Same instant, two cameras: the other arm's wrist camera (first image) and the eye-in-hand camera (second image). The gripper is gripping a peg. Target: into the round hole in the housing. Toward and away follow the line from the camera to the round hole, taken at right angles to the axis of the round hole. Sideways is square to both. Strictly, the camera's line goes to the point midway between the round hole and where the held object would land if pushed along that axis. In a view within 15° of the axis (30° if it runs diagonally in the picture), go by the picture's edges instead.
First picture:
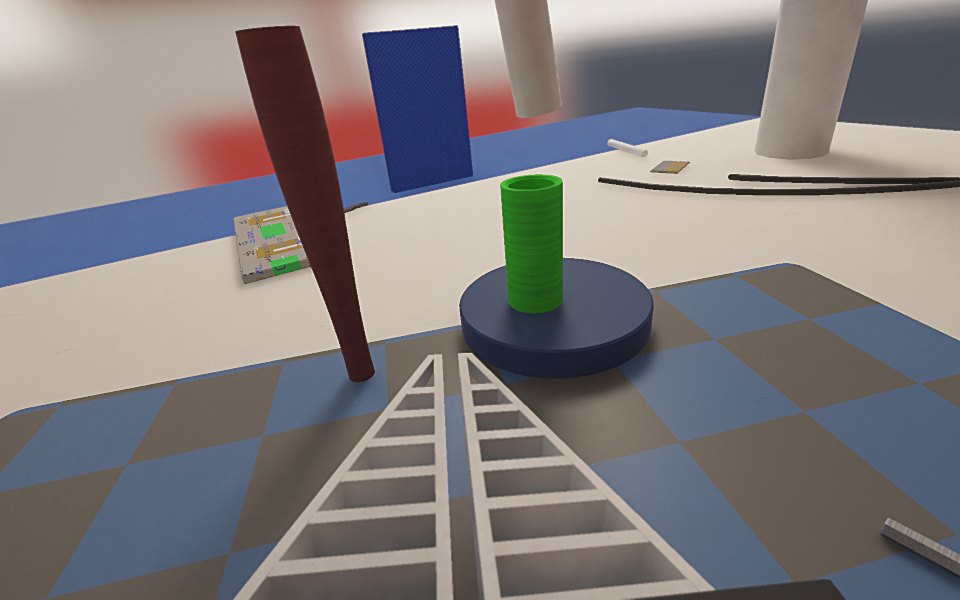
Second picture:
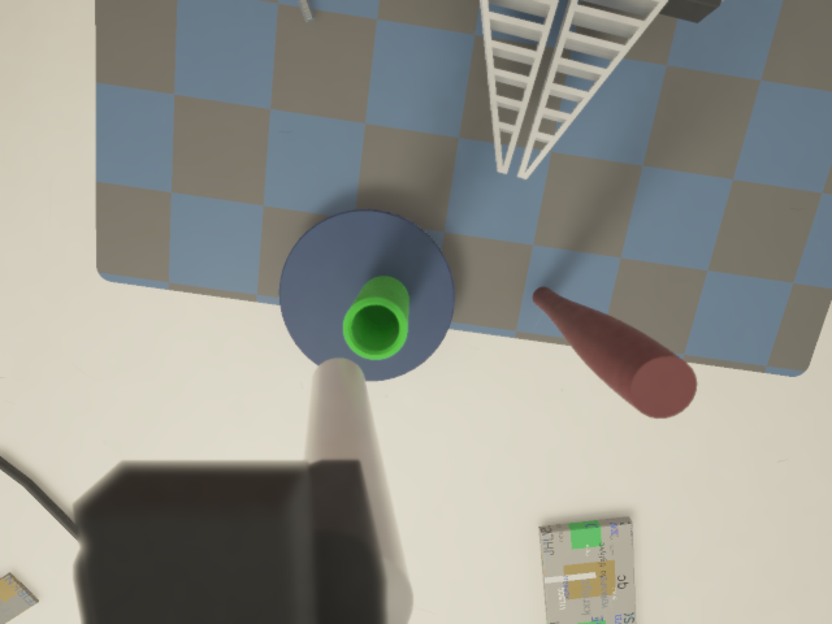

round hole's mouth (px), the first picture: [531, 182]
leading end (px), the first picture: [539, 110]
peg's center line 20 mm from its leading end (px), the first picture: [530, 58]
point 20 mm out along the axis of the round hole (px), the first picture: [529, 131]
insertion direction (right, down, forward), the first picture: [0.09, 0.87, 0.48]
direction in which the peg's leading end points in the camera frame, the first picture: [0.24, 0.80, 0.54]
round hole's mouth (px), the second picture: [375, 328]
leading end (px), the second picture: [338, 383]
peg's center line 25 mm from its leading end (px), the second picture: [339, 411]
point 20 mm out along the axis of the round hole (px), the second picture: [370, 343]
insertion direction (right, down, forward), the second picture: [0.00, -0.22, 0.97]
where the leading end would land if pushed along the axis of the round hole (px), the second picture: [348, 360]
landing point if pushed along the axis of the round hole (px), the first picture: [540, 171]

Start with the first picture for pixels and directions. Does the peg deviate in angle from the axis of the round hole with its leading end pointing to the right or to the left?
right

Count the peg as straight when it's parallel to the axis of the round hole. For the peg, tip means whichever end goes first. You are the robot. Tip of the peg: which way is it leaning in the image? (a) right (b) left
a

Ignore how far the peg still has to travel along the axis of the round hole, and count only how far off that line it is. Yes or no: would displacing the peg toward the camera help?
Yes

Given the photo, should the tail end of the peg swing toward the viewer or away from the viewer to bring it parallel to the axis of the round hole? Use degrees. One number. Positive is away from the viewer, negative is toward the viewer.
5.9

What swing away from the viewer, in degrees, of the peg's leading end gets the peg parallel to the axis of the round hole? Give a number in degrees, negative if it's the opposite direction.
-5.9

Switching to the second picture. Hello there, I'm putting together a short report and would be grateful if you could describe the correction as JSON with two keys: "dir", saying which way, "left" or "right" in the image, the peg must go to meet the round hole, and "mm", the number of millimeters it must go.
{"dir": "right", "mm": 6}

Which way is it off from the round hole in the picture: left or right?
Left
